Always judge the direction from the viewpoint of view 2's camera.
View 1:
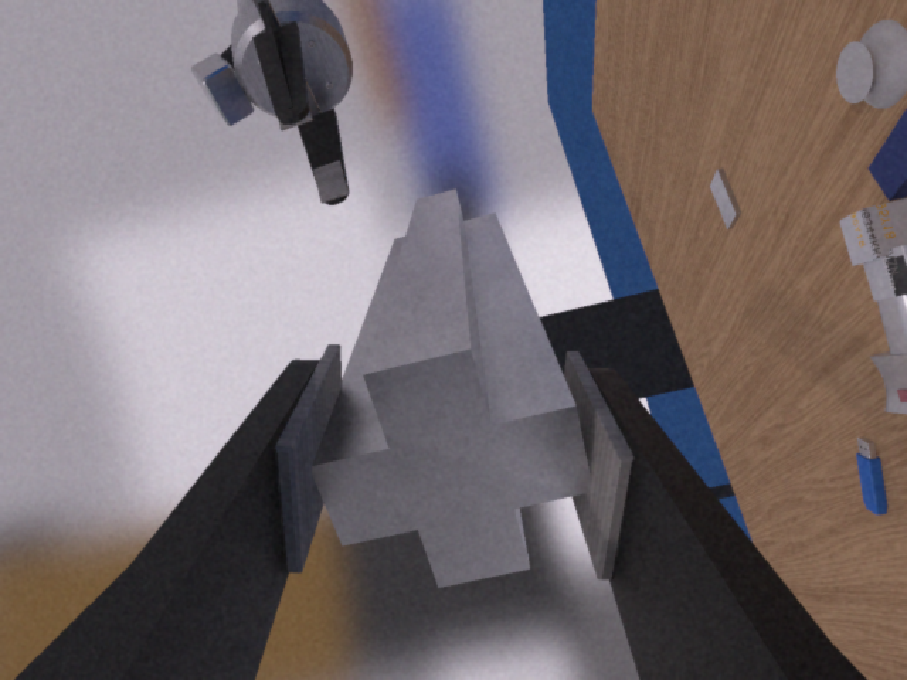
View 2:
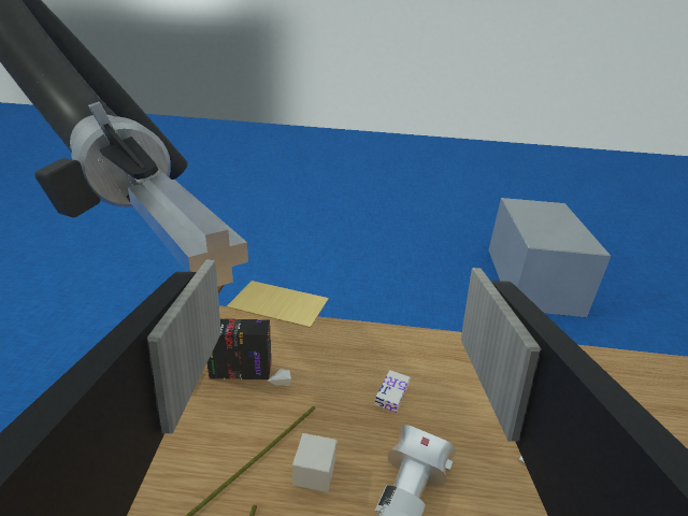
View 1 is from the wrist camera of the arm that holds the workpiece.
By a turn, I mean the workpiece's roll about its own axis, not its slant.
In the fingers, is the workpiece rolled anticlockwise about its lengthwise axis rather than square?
no
